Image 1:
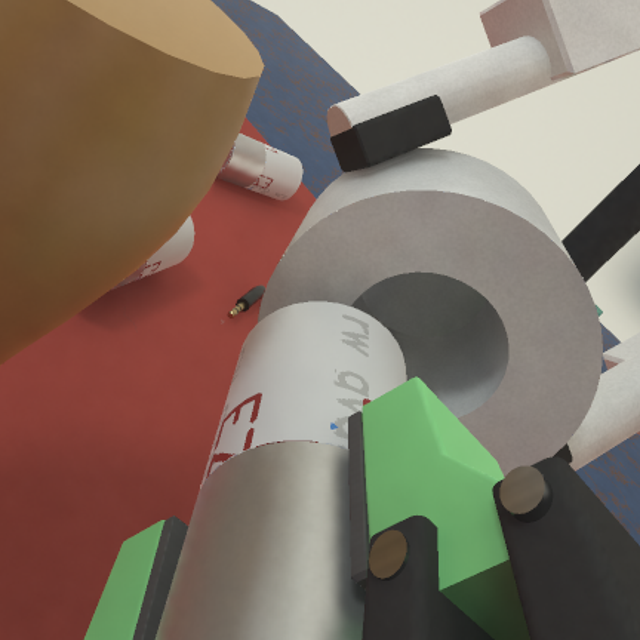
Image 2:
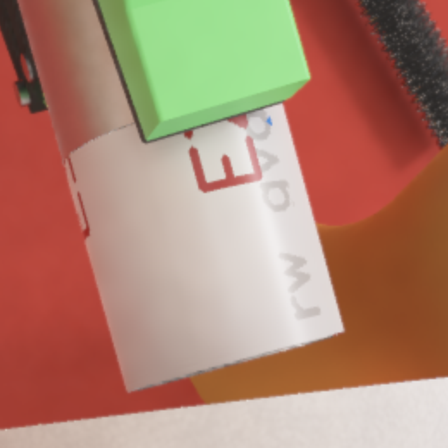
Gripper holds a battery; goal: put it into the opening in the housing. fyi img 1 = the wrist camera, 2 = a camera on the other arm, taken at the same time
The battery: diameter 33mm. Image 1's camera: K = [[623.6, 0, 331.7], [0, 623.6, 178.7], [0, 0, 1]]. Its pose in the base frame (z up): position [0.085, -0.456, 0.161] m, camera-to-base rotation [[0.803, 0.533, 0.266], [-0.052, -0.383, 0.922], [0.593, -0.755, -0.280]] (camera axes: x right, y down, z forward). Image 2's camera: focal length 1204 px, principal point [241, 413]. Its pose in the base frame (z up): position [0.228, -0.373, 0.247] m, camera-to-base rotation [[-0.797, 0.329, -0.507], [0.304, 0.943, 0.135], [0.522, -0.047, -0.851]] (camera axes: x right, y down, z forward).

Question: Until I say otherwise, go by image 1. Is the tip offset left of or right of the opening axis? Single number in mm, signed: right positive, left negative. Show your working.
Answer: Tip at [321, 371], opening at [422, 349]
Gap along the axis ≈ 5.9 mm
Pushed straight in, it lands at [326, 355]
Its miss has a component of 94.2 px left
Scale that way ≈ 4.94 px/mm
Offset = 94.2 / 4.94 = 19.1 mm
Final answer: -19.1
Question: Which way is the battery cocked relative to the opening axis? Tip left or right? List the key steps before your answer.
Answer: Tip at [321, 371]
30 mm back along its center line: [308, 501]
If it were straight, that would be at [290, 480]
The difference has a component of 20.5 px right
At about 6.55 px/mm, that's 20.5 / 6.55 = 3.1 mm
Its rear end leans asin(3.1 / 30) = 6° that way, so its tip points left
Final answer: left
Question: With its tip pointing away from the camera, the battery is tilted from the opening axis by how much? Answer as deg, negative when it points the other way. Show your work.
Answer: If it were straight, the battery would be seen about 33° from end-on
It's seen about 40° from end-on
Its rear end leans 40 - 33 = 7° away from the camera, so its tip points toward the camera
Final answer: -7
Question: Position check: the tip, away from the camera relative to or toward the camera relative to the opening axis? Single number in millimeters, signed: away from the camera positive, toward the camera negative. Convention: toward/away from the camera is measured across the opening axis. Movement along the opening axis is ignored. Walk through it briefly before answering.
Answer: Image 1: tip at [321, 371], opening at [422, 349]
Image 2: tip at [236, 364], opening at [206, 407]
Let g be the gap along the axis, d the offset away from image 1's camera, and s the offset to the right in image 1
s ≈ -19.1 mm
In image 1 it looks 5.0 mm out along the axis: 0.5 g + 0.86 d + 0.13 s = 5.0
In image 2 it looks 5.8 mm out along the axis: 1.0 g + 0.01 s = 5.8
Solving: g = 6.0 mm, d = 5.2 mm
Final answer: +5.2
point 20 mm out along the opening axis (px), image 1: [421, 411]
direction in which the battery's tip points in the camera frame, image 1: [0.05, -0.38, 0.92]
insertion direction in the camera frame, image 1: [0.14, -0.26, 0.96]
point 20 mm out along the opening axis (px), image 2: [188, 255]
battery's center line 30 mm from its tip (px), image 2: [181, 165]
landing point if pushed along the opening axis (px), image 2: [240, 404]
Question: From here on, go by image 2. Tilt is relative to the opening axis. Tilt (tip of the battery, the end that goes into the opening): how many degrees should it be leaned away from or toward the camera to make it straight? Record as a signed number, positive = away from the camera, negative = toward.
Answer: -2°
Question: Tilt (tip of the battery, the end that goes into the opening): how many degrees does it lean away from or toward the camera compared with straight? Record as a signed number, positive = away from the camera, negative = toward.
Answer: 2°
